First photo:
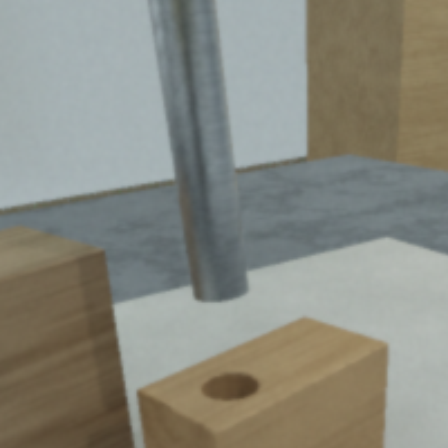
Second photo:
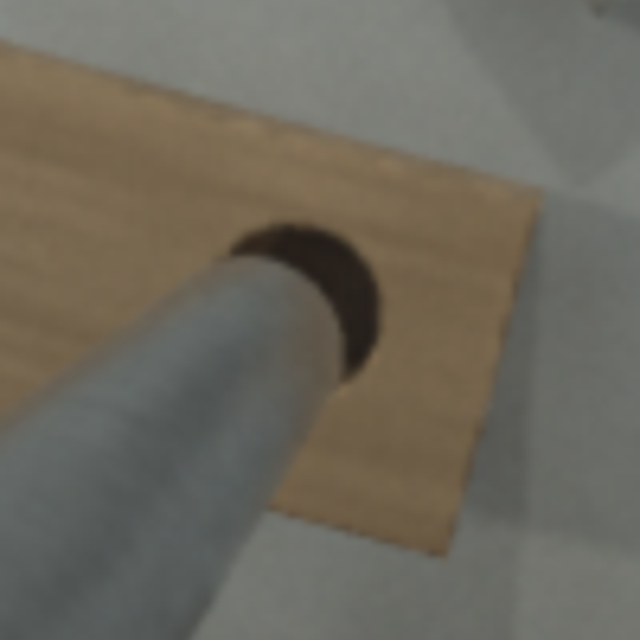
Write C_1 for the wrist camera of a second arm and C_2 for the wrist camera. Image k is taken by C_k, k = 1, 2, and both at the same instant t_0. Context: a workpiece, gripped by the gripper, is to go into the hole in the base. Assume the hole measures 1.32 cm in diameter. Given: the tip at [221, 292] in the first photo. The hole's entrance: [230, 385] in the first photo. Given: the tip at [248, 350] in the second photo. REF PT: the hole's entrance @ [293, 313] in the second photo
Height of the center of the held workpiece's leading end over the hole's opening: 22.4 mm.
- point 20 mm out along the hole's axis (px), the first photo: [224, 303]
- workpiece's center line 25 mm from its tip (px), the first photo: [204, 172]
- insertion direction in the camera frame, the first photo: [0.08, 0.89, 0.46]
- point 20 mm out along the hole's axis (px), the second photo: [251, 339]
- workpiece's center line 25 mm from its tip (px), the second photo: [173, 434]
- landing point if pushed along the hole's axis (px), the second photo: [296, 319]
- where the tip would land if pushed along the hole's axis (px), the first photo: [228, 385]
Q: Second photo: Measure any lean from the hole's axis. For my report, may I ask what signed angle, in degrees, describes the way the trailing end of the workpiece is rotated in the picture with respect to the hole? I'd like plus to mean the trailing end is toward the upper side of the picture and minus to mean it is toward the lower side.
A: -4°
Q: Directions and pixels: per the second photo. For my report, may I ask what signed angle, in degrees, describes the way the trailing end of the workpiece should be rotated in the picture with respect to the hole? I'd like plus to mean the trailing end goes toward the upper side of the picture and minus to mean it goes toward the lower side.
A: +4°
